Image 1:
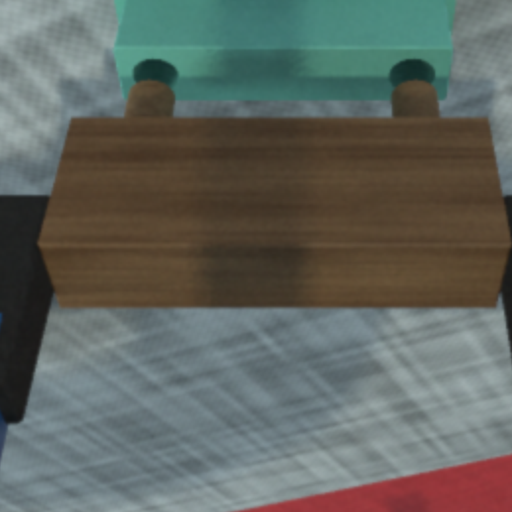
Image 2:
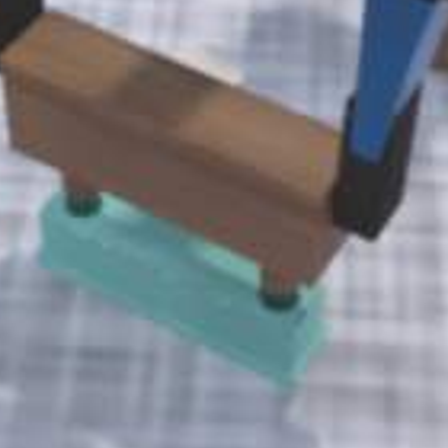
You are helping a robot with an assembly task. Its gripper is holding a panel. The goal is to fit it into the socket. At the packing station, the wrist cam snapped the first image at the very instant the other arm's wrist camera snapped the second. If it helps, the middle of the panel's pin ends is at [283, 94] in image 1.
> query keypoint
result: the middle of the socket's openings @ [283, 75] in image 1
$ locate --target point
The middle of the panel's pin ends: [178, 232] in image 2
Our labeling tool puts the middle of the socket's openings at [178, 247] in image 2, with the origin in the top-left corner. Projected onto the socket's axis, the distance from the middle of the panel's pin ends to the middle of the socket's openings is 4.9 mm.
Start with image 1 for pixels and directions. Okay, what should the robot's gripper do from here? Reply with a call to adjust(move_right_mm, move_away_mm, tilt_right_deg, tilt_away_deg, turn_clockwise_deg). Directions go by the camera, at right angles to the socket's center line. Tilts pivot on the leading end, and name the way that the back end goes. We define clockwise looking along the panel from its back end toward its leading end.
adjust(0.0, 0.0, 0, 0, 0)
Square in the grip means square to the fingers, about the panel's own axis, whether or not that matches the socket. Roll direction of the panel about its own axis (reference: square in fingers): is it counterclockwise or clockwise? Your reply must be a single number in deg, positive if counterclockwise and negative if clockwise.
0
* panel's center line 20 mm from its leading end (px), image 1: [280, 179]
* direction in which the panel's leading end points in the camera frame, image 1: [0.00, -0.68, 0.73]
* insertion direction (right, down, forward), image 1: [0.00, -0.68, 0.73]
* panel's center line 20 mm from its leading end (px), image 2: [178, 167]
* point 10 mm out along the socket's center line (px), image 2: [178, 216]
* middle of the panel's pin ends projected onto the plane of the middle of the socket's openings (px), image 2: [178, 247]
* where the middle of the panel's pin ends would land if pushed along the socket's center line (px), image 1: [283, 75]
